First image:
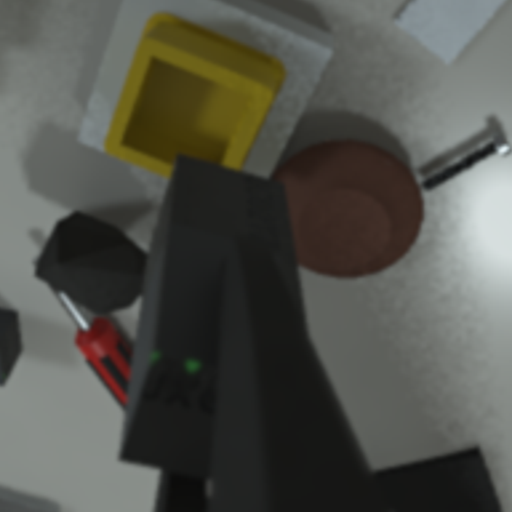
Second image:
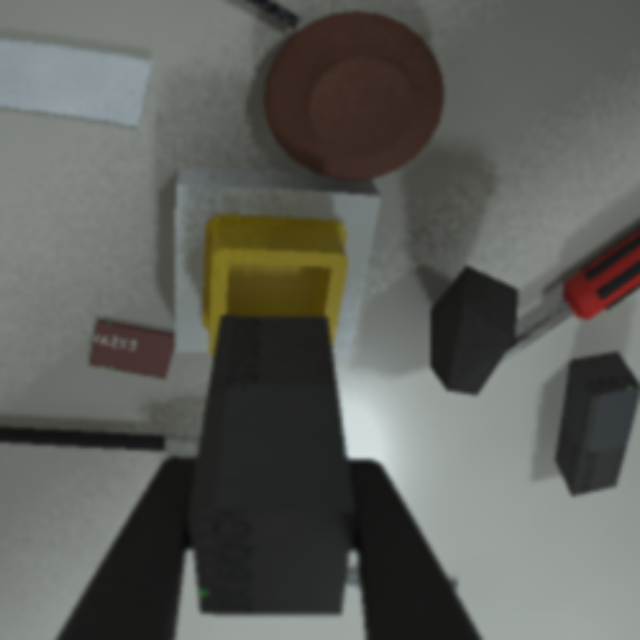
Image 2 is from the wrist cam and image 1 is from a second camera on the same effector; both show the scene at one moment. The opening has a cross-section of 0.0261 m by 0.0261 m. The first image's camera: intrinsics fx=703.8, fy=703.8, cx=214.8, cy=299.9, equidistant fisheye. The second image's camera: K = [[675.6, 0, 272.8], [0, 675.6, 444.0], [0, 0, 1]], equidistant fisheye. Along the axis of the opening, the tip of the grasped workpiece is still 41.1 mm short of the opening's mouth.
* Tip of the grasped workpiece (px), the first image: [215, 214]
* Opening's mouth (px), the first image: [184, 121]
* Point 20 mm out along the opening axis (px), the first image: [165, 158]
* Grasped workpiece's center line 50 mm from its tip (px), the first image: [212, 398]
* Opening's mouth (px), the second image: [276, 308]
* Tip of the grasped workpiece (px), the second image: [273, 362]
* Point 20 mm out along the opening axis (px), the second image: [283, 354]
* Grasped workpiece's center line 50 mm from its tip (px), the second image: [271, 539]
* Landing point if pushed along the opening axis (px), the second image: [260, 262]
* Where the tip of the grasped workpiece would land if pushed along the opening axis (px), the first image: [243, 125]
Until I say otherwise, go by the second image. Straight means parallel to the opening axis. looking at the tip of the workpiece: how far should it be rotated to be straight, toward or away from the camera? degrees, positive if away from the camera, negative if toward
-9°
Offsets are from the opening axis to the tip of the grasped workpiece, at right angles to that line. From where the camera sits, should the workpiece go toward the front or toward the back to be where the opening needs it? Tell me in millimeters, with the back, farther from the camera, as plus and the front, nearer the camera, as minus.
+14.4 mm
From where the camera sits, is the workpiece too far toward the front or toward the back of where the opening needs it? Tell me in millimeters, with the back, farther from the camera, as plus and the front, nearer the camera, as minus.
-14.4 mm
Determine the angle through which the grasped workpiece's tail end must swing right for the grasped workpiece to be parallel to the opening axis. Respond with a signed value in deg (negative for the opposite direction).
4
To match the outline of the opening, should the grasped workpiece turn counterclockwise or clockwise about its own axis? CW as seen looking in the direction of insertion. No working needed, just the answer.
Clockwise
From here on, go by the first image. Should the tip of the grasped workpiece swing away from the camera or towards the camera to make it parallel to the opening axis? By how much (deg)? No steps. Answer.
Towards, 5°
